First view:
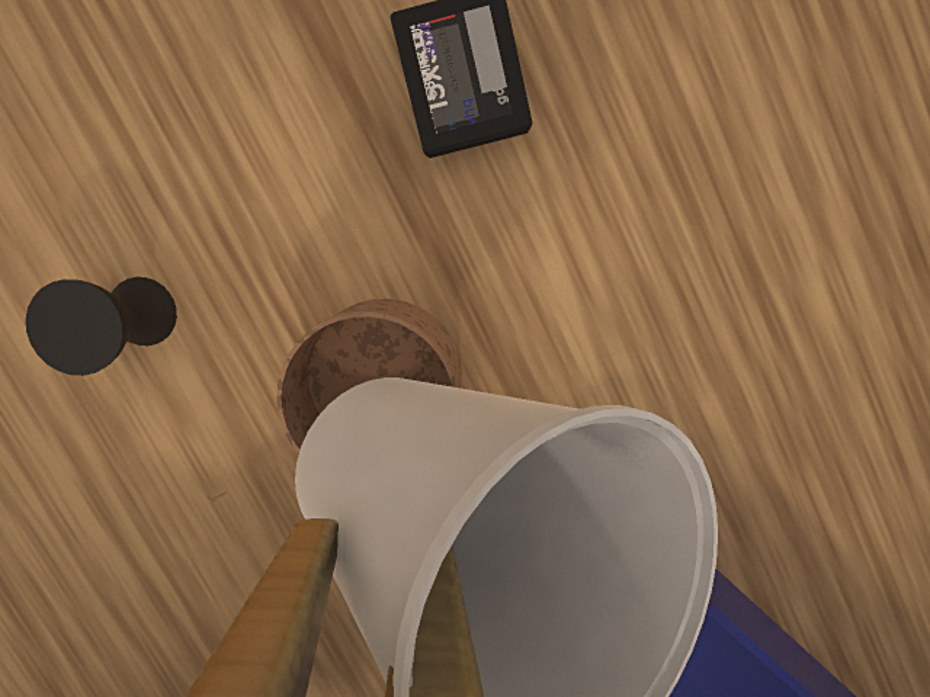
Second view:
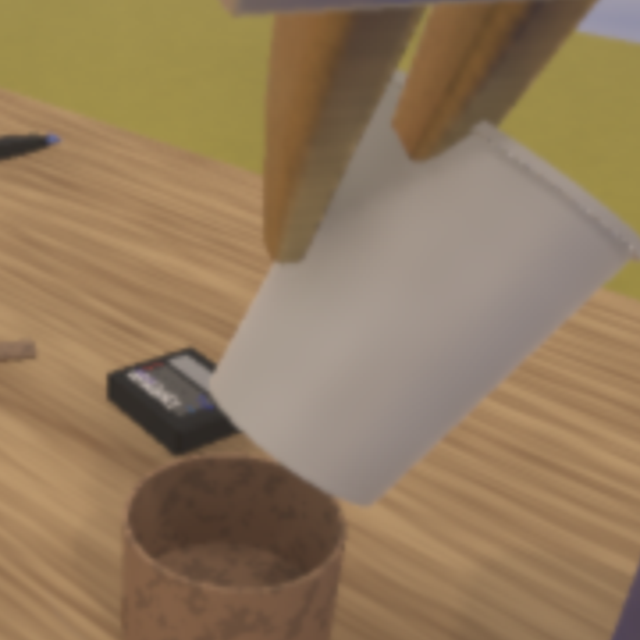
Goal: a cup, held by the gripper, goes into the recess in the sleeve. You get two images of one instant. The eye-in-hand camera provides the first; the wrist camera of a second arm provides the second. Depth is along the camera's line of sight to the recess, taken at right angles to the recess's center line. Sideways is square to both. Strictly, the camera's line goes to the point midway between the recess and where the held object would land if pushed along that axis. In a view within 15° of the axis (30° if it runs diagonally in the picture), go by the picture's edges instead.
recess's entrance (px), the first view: (367, 402)
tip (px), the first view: (382, 464)
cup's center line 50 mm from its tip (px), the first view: (520, 564)
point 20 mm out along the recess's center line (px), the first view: (351, 426)
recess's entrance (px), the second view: (233, 516)
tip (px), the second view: (292, 440)
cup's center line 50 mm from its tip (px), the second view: (454, 228)
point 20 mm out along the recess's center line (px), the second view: (240, 439)
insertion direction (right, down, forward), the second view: [-0.01, 0.83, 0.56]
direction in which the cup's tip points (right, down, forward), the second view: [-0.55, 0.78, 0.31]
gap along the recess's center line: 23.4 mm
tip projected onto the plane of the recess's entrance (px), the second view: (281, 531)
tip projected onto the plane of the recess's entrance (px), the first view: (396, 431)

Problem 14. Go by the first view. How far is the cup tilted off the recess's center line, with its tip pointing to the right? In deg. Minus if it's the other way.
-30.4

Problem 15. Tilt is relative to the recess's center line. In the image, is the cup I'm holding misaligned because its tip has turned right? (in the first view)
No

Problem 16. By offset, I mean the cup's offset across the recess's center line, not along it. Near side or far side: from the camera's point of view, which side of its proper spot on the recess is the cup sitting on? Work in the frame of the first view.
Far side
